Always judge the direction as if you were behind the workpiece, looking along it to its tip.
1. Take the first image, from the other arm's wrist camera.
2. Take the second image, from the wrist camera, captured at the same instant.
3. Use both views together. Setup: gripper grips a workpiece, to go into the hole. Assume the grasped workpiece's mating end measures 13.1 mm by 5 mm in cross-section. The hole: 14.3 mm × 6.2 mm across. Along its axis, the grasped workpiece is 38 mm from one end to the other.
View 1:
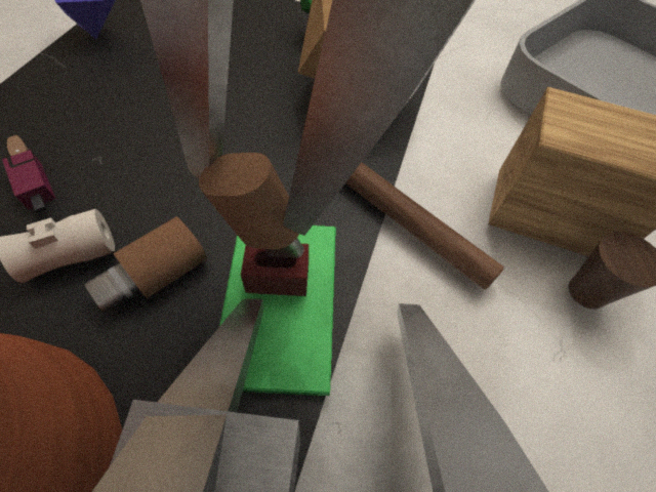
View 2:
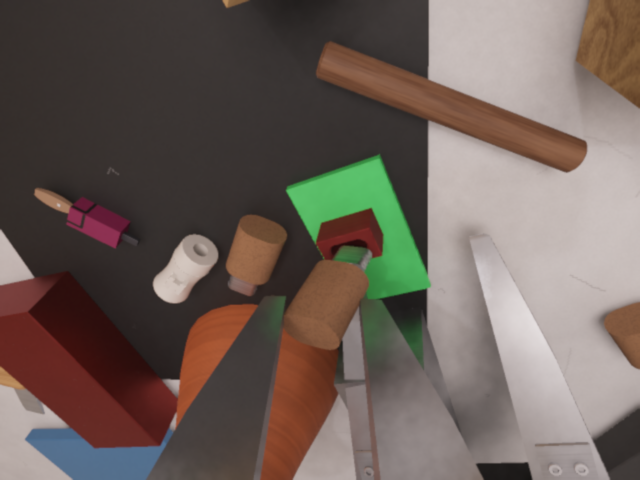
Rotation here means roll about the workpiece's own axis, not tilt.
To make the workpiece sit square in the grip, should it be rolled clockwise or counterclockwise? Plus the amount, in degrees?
17° clockwise
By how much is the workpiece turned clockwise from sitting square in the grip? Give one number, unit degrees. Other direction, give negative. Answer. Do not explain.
-17
